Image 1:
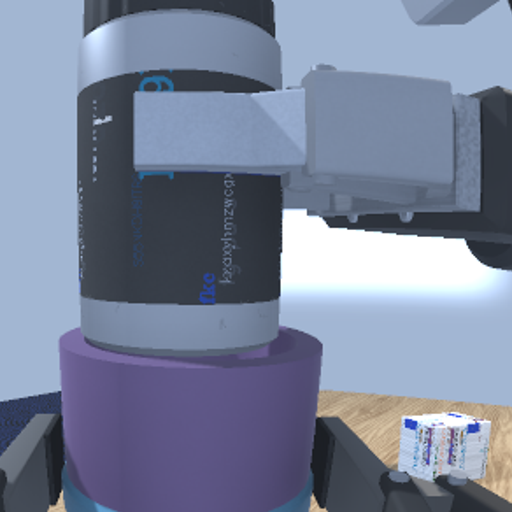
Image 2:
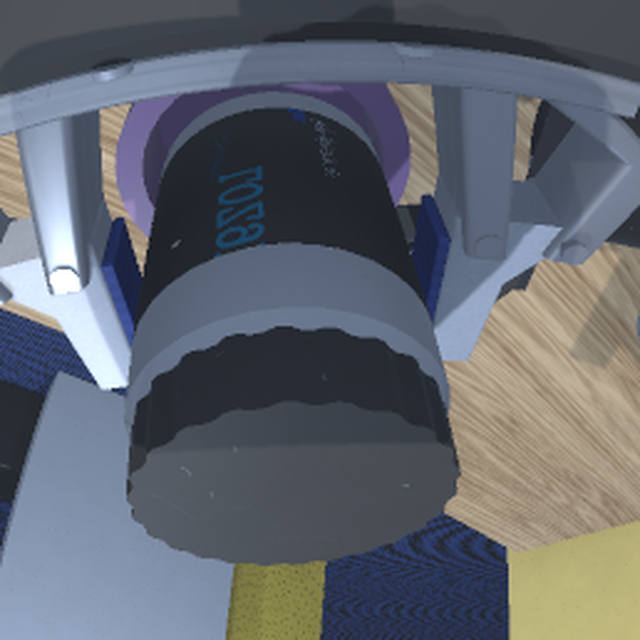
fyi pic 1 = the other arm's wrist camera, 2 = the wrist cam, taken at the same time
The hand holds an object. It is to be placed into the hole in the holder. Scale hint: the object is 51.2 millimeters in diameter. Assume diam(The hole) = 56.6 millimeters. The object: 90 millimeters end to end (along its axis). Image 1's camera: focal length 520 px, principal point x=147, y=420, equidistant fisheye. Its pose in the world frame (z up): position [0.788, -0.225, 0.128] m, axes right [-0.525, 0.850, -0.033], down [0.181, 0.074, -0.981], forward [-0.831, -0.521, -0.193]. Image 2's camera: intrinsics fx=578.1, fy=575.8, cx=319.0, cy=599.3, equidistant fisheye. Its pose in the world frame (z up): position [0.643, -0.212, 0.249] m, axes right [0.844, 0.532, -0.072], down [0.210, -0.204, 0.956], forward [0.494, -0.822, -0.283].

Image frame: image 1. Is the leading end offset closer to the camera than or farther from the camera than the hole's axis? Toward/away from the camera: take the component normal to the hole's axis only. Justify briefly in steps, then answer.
Image 1: leading end at x=179, y=336, hole at x=190, y=335
Image 2: leading end at x=271, y=181, hole at x=263, y=171
Let g be the gap along the axis, d the offset away from image 1's camera, and s the offset to the right in image 1
s ≈ -3.0 mm
In image 1 it looks -0.2 mm out along the axis: 0.98 g + 0.19 d = -0.2
In image 2 it looks 1.7 mm across the axis (right is positive): -1.0 d + 0.06 s = 1.7
Solving: g = 0.2 mm, d = -1.9 mm
Answer: closer
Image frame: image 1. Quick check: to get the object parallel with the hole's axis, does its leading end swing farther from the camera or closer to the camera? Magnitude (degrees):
0°
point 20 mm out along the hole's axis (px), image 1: x=191, y=260
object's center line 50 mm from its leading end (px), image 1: x=180, y=144
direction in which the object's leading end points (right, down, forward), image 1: [0.00, 0.94, 0.35]
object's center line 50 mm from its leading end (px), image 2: x=280, y=314
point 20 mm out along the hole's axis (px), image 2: x=265, y=213
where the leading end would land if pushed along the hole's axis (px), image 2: x=270, y=181
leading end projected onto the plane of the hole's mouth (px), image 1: x=179, y=336
